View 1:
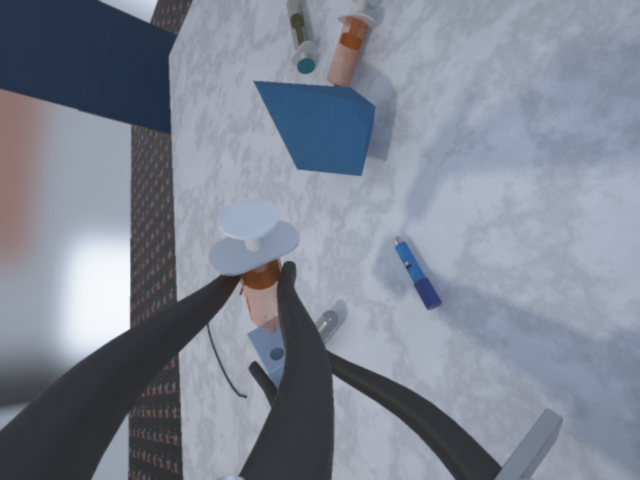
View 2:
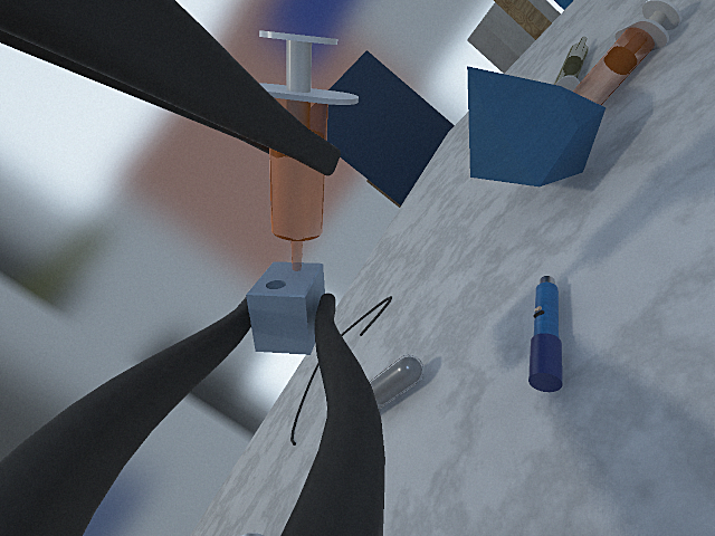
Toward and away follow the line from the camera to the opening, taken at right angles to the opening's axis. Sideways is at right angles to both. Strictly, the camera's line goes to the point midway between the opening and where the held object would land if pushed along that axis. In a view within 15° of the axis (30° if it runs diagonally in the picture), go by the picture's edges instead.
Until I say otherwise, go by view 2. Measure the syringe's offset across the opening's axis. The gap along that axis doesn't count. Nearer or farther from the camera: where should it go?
nearer
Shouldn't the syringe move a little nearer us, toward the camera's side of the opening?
Yes
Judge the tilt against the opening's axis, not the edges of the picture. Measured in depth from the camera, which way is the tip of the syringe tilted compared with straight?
Away from the camera
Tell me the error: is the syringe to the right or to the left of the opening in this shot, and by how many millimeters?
To the right, 8.4 millimeters
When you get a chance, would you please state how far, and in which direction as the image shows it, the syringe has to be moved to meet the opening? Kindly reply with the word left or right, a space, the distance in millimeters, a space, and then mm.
left 8.4 mm
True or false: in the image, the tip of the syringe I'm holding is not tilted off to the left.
False
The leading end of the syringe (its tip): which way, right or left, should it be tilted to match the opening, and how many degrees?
Right, 5°
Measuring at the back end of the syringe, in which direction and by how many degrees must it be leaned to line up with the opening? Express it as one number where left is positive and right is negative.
+5°
